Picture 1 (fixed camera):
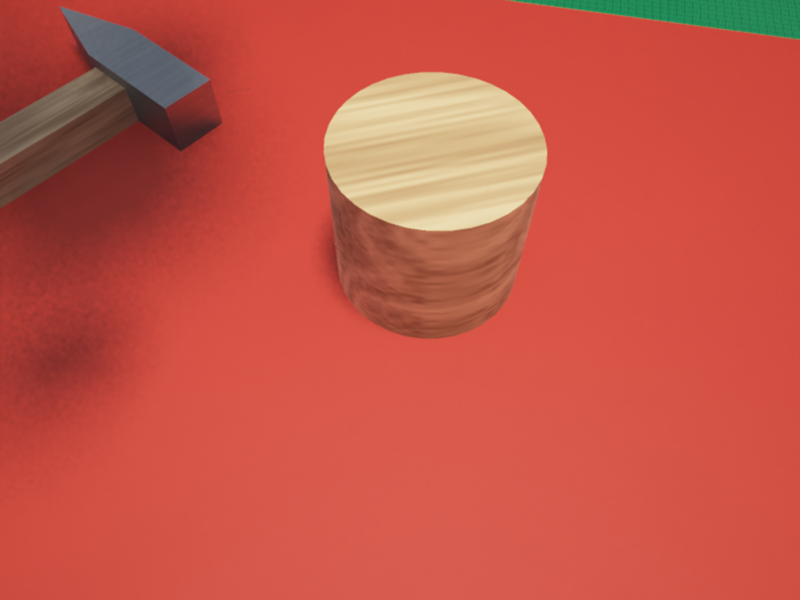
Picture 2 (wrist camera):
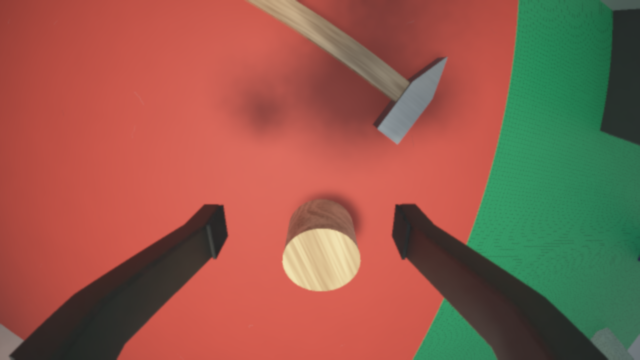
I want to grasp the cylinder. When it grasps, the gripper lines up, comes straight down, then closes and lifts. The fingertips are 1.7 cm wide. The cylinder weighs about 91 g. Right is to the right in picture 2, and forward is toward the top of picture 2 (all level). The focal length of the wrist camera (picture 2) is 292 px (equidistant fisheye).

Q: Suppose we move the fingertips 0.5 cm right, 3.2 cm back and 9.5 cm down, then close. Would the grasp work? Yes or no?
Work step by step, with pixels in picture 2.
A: Open fingertips: [271, 200] and [367, 200]
Their height above the table: 2.8 cm
Way in: clear.
Between the pads: nothing. They close 0.2 cm to the side of it.
Answer: No

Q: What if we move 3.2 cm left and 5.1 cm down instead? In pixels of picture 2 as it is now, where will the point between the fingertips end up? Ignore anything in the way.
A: [260, 182]

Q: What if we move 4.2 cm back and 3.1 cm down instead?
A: [311, 258]
